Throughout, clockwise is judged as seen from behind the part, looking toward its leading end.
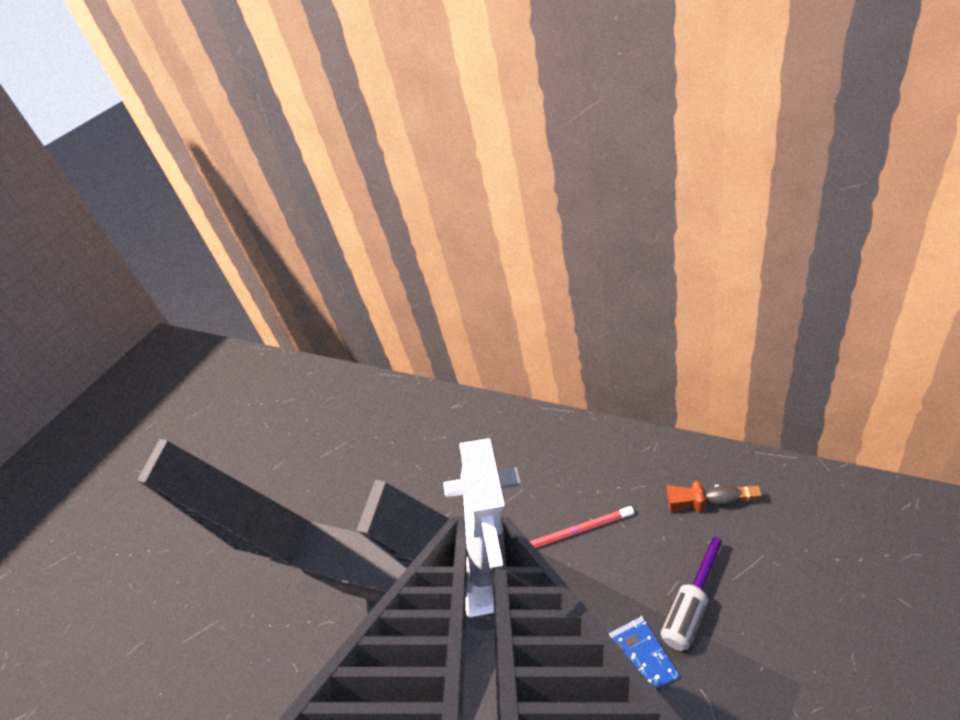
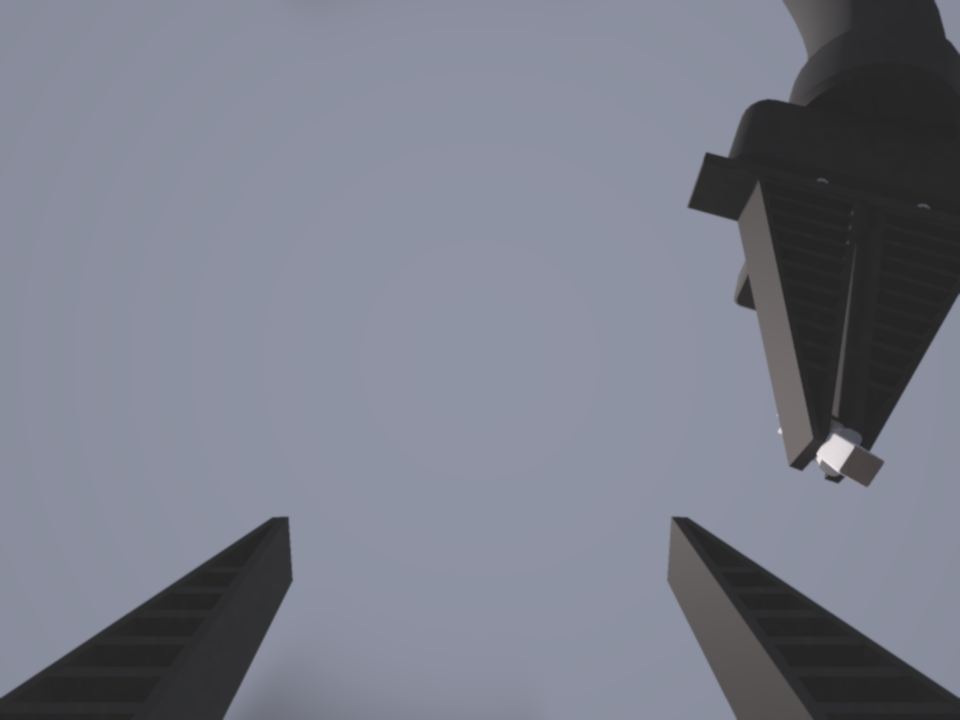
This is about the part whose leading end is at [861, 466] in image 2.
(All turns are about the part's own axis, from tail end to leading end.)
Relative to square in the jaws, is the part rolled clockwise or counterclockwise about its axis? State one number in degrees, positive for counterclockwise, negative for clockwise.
10.4
